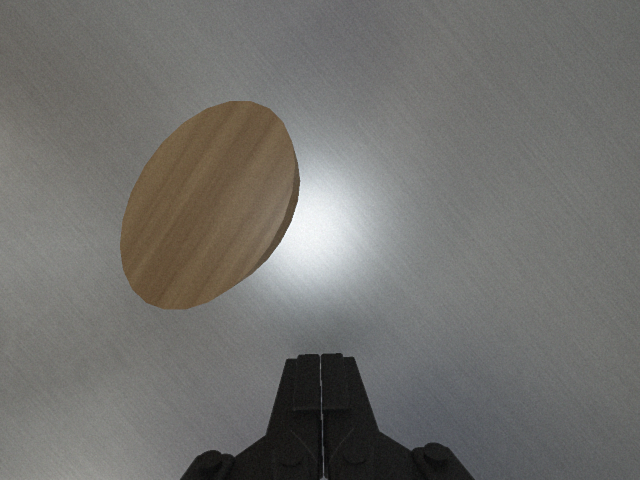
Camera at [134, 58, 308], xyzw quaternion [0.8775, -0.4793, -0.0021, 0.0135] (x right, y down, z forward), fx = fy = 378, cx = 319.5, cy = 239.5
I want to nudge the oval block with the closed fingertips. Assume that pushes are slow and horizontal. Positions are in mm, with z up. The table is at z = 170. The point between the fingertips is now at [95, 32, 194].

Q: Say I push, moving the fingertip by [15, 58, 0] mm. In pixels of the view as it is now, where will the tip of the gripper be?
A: [184, 239]

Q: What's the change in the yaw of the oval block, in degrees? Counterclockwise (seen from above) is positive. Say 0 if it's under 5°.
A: -41
